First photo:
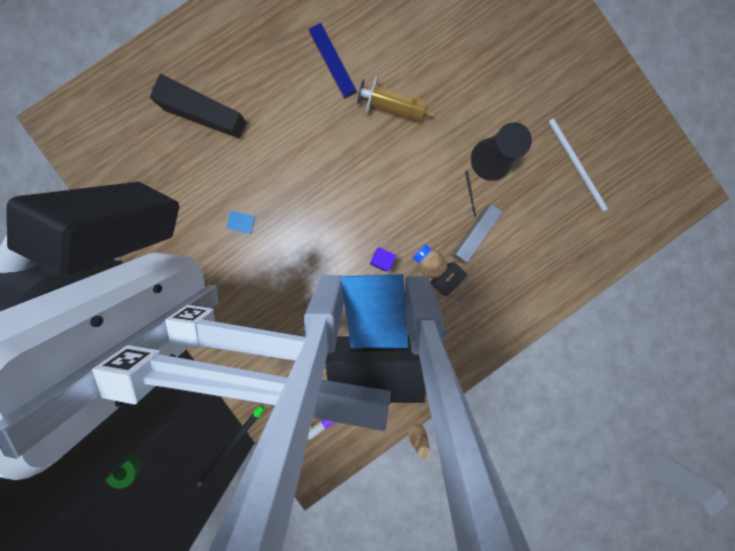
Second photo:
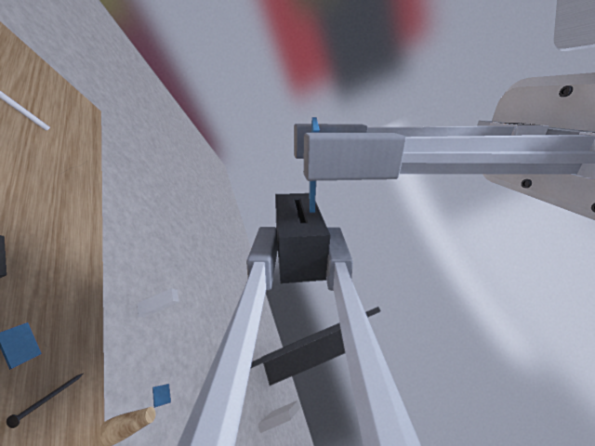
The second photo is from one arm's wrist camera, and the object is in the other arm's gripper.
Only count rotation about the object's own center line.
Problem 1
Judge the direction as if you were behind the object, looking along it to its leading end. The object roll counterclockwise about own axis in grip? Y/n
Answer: No
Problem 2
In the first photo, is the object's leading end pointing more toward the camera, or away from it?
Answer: Away
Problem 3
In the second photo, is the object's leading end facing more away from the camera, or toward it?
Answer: Away
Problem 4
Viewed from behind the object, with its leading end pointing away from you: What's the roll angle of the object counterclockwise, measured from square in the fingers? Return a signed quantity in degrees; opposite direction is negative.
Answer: -8.1
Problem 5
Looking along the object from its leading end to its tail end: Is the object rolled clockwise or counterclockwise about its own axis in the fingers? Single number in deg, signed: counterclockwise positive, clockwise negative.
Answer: +8.1
